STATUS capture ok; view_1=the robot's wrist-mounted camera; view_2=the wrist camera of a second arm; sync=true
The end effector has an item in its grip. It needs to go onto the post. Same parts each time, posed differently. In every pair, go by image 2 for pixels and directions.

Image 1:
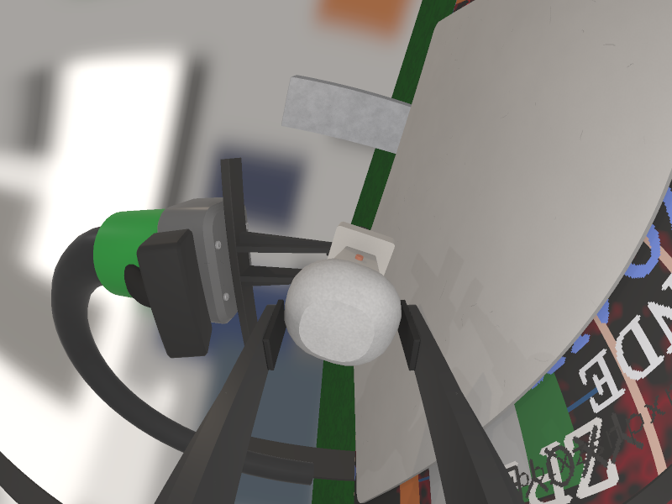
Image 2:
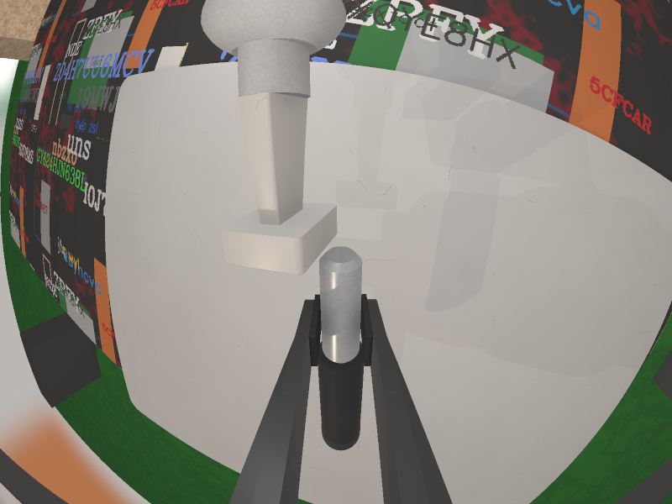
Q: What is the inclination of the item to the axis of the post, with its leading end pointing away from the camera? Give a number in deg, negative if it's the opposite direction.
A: 6

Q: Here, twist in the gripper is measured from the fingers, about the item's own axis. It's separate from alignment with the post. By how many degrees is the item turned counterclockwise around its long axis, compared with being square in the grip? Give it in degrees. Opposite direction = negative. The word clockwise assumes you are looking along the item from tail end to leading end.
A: -16

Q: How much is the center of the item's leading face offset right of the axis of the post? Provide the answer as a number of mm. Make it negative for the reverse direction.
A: -16.0

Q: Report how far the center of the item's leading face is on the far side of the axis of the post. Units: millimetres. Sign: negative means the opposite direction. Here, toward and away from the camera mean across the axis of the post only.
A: 2.6
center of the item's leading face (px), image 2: (285, 247)
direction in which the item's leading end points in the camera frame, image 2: [0.02, 0.91, 0.42]

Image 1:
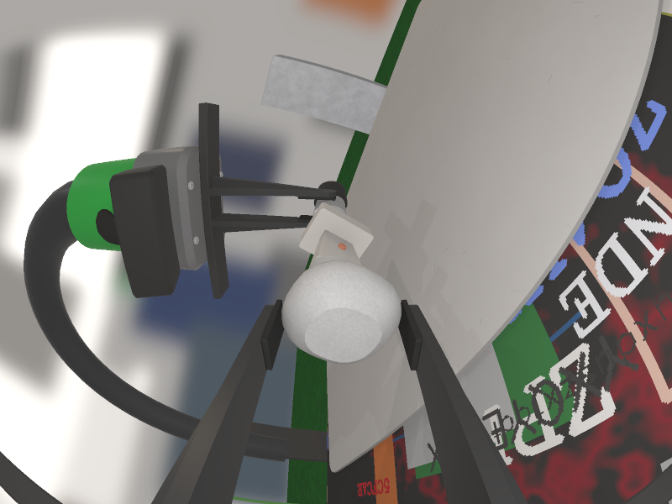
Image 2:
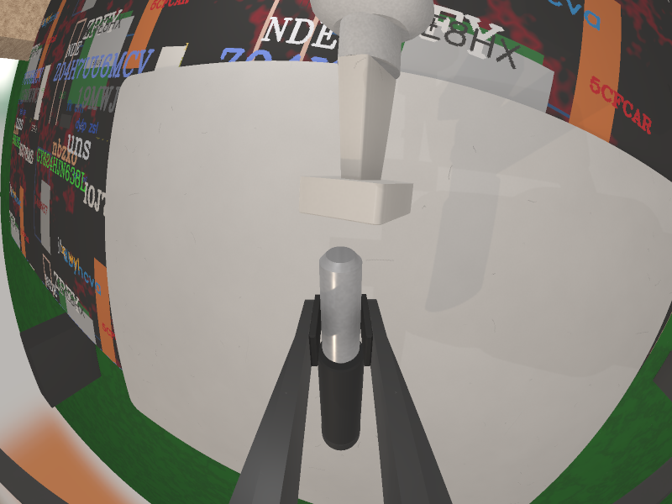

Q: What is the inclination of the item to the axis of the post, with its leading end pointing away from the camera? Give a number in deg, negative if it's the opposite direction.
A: -2

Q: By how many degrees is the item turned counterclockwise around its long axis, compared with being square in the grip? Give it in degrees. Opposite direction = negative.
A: -32

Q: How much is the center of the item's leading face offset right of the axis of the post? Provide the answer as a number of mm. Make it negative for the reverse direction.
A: 5.5

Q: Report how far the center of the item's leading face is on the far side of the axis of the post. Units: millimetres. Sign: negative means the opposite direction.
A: 3.8
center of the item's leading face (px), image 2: (359, 212)
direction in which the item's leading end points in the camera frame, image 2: [-0.07, 0.96, 0.29]

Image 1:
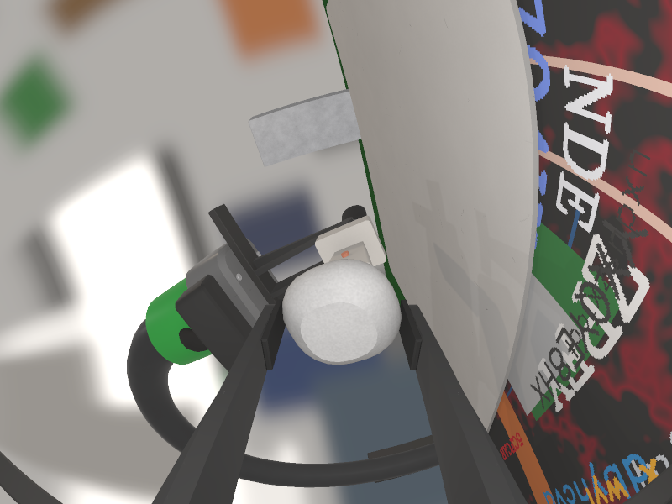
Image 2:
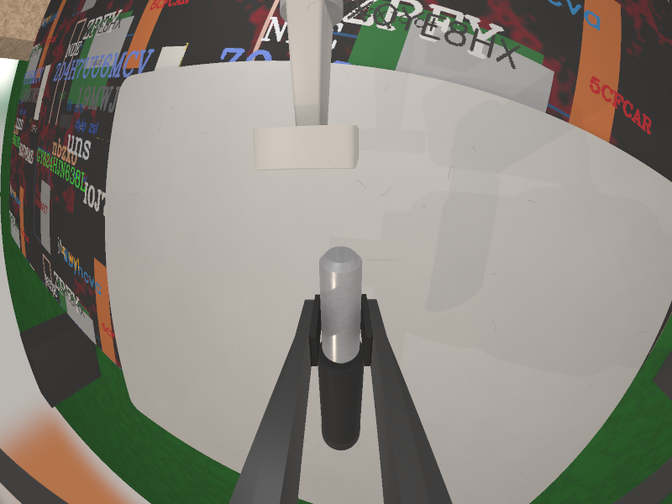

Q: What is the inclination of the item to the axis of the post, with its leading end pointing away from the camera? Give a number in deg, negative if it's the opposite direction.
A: 4

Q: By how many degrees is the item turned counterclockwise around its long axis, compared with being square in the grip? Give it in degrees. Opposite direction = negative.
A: 25

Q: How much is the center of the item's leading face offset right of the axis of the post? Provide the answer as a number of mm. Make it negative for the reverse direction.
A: -7.1
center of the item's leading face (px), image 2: (313, 163)
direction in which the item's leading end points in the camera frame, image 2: [0.01, 0.92, 0.39]

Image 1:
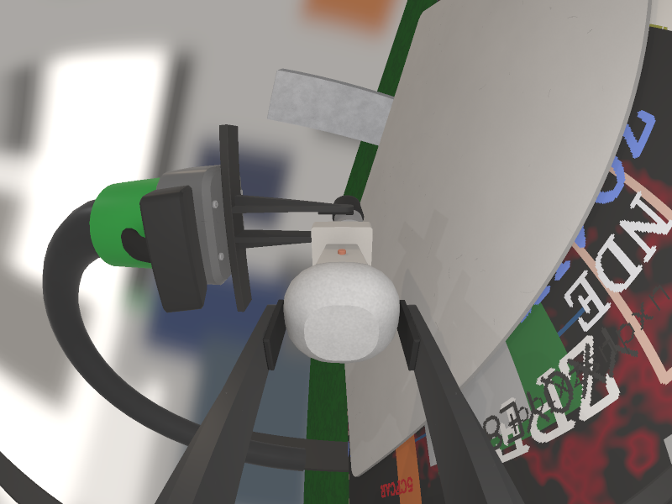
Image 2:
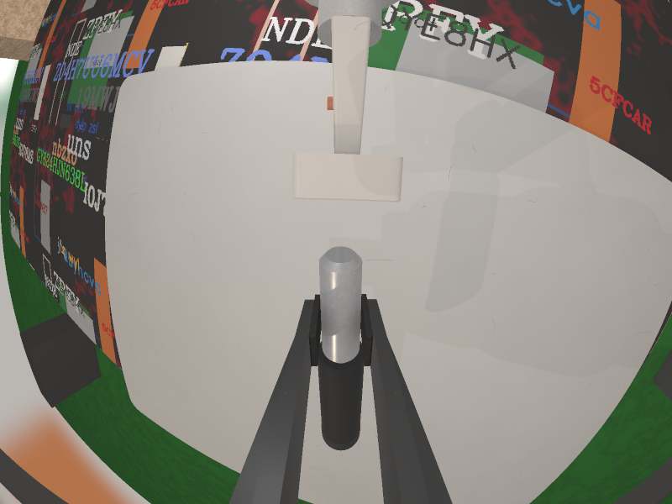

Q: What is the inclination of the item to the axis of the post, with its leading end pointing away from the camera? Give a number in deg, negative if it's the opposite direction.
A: 0

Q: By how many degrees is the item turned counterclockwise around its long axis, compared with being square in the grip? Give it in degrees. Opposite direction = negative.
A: 0

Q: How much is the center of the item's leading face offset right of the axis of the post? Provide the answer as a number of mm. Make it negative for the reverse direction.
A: 1.3

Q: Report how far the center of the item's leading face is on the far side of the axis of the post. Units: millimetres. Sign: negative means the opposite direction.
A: -4.3
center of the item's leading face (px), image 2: (345, 191)
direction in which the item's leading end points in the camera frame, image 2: [-0.03, 0.95, 0.32]

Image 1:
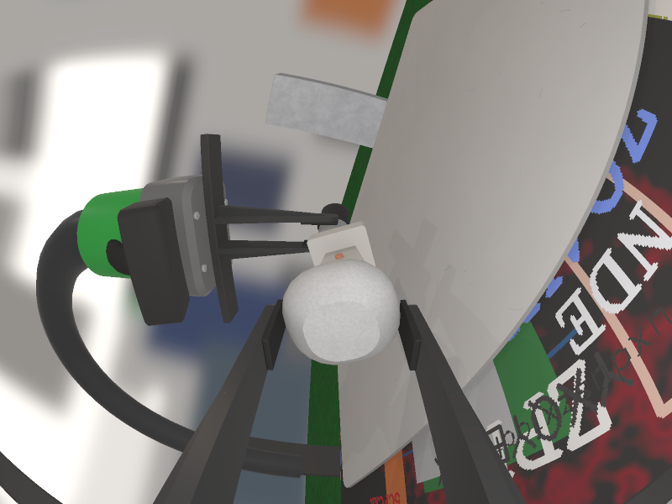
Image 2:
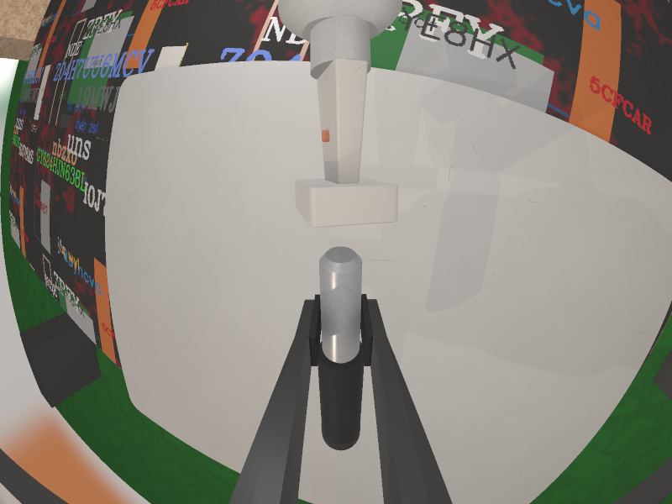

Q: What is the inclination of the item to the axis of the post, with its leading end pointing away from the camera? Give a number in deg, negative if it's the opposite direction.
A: 0

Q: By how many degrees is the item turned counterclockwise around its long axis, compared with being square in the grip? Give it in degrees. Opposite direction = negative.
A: 16

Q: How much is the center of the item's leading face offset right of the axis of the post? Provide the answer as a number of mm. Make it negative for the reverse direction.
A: 0.2

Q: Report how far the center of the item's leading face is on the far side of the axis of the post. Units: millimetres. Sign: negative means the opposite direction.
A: 5.4
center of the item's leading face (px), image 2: (340, 213)
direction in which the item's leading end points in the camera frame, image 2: [0.01, 0.95, 0.32]

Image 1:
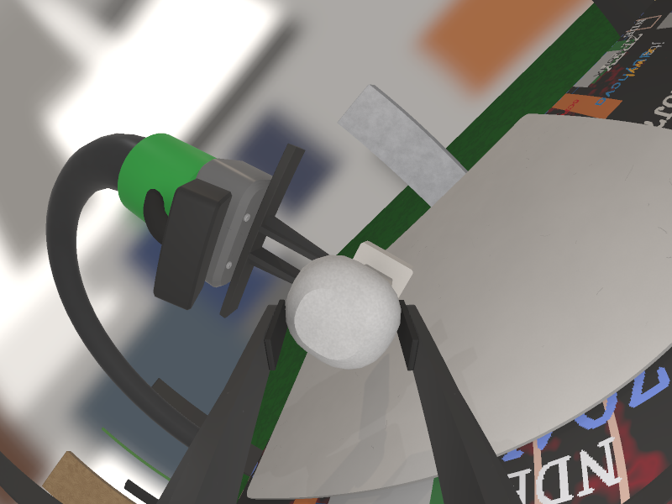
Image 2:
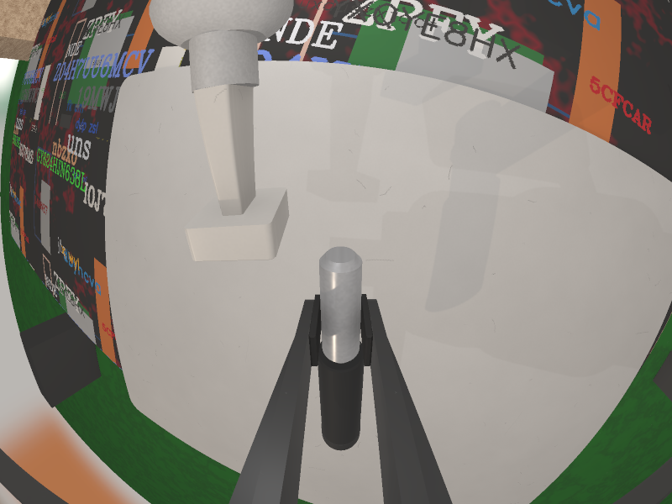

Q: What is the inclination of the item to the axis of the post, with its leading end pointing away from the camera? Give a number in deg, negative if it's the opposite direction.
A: 11

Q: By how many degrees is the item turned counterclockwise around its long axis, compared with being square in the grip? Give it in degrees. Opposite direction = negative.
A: -27

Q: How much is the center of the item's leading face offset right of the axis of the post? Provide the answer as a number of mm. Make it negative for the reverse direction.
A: -27.8

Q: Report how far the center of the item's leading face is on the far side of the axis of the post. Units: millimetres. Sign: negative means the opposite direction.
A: 5.9
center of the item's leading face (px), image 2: (245, 235)
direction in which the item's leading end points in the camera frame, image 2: [0.02, 0.87, 0.49]
